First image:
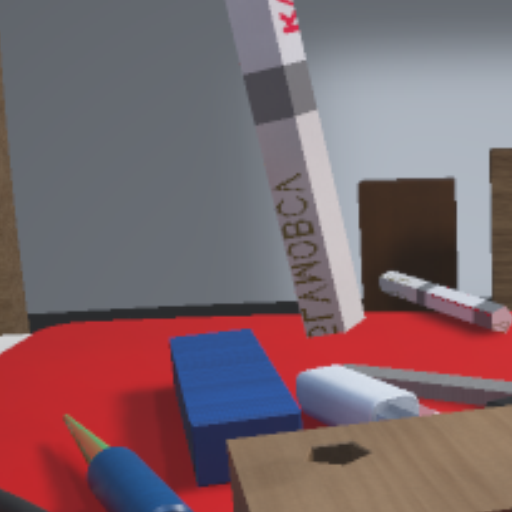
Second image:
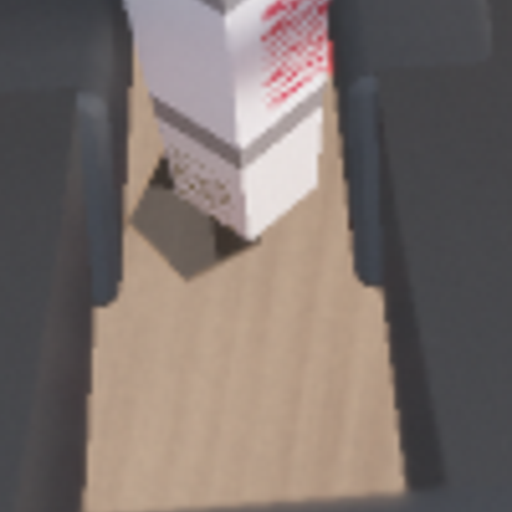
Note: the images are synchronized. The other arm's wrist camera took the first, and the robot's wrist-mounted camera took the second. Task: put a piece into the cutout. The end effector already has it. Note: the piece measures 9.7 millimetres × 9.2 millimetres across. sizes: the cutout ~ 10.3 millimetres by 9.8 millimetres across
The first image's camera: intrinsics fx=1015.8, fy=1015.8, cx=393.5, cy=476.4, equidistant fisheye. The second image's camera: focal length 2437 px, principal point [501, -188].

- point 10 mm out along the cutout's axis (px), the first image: [332, 391]
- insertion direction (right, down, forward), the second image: [-0.26, 0.28, 0.92]

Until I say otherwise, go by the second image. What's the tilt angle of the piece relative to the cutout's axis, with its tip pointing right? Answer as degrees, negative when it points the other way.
10

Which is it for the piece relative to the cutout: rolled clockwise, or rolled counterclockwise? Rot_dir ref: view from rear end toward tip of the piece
counterclockwise

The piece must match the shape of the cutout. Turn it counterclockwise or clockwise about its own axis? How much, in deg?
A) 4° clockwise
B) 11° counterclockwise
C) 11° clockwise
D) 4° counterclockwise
C
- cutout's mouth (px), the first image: [336, 452]
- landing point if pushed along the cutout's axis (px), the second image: [204, 205]
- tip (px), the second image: [246, 168]

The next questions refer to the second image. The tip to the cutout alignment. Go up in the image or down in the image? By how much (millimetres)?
0.4 mm down
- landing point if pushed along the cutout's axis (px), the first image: [339, 451]
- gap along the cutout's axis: 20.2 mm

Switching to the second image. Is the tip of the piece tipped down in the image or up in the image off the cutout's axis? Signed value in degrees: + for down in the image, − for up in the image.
0
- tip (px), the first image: [332, 326]
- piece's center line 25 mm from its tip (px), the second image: [240, 106]
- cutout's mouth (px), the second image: [196, 210]
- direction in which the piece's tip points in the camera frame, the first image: [0.20, 0.88, 0.42]
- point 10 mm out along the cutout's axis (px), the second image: [215, 193]
